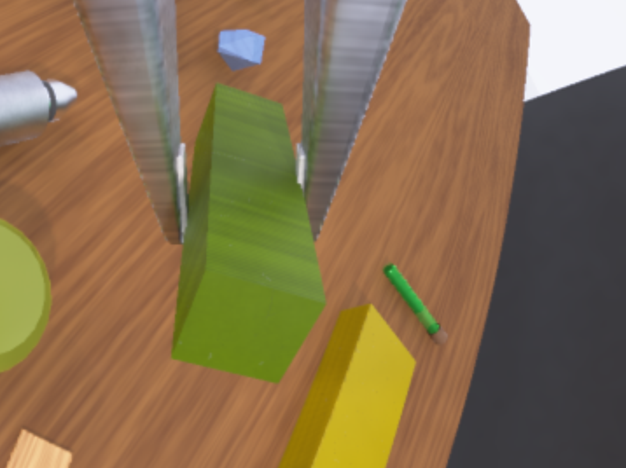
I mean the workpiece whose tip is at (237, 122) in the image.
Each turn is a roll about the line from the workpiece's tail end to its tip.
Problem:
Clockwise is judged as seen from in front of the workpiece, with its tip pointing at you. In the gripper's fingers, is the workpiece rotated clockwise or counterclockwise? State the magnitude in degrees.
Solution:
counterclockwise, 20 degrees
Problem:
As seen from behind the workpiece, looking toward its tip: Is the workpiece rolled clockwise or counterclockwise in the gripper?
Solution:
clockwise
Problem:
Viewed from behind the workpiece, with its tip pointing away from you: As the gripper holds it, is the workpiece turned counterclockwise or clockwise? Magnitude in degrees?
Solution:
clockwise, 20 degrees
